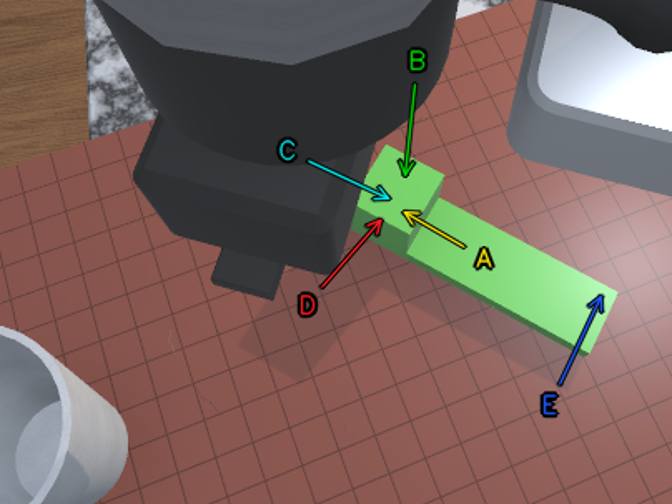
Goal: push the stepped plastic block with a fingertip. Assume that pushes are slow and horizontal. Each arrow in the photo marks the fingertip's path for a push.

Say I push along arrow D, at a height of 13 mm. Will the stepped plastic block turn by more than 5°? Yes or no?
Yes
